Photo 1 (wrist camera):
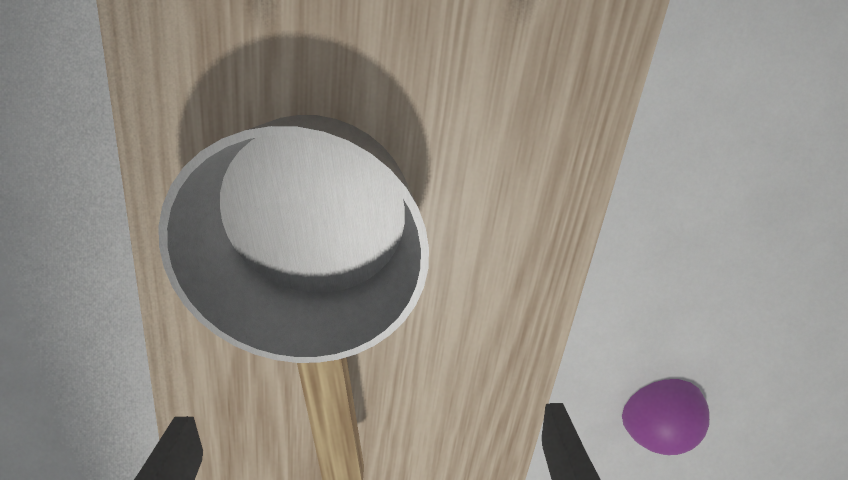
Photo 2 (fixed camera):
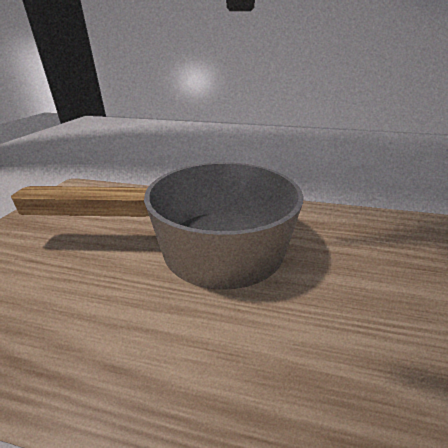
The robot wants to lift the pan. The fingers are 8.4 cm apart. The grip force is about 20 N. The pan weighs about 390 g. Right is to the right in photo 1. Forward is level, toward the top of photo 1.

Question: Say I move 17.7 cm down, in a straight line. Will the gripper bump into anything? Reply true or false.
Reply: true

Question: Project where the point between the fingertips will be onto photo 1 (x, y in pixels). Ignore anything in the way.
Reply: (389, 182)

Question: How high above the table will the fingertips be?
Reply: -1.9 cm
